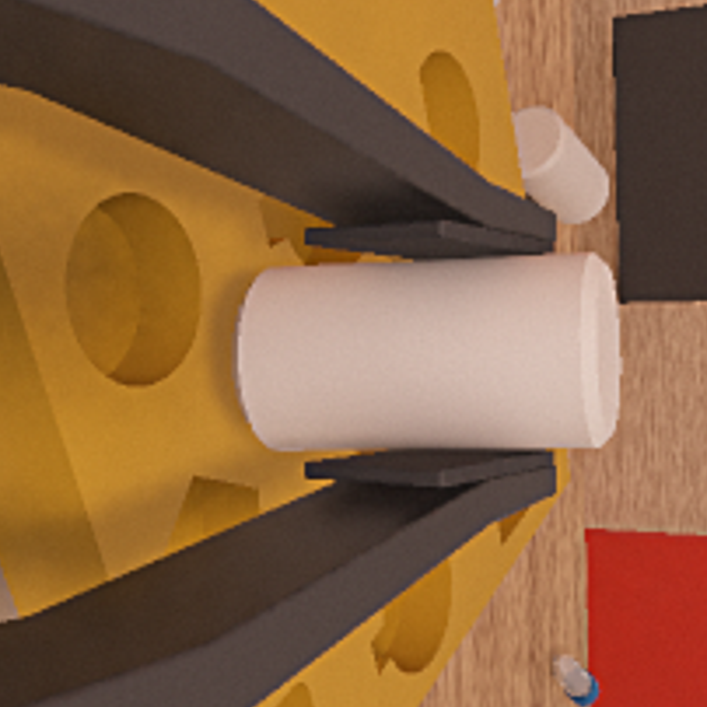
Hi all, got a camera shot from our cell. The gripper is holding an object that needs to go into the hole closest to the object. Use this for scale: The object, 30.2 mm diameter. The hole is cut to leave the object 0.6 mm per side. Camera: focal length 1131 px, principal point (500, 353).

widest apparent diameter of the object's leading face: 158 px
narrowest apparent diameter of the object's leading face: 68 px
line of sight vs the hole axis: 48°
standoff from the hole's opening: 16.2 mm

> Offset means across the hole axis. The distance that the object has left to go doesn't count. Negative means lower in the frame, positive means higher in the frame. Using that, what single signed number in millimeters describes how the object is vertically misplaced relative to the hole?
-11.7 mm

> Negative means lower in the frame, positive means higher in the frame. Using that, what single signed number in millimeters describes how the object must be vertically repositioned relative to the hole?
+11.7 mm

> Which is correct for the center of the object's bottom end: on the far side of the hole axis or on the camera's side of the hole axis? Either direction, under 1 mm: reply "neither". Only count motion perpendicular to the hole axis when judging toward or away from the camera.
far side

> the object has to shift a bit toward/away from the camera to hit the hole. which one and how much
toward, 12.0 mm

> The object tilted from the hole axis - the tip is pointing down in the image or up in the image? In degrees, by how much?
1° down

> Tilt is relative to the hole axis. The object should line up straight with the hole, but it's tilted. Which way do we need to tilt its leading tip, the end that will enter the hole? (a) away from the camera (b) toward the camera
a

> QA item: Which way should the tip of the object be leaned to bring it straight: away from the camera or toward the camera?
The tip should be leaned 11° away from the camera.
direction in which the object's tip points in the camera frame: [-0.97, 0.03, 0.23]
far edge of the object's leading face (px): (300, 356)
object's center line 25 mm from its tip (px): (413, 355)
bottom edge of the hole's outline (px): (141, 386)
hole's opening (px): (138, 290)
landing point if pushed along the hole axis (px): (190, 359)
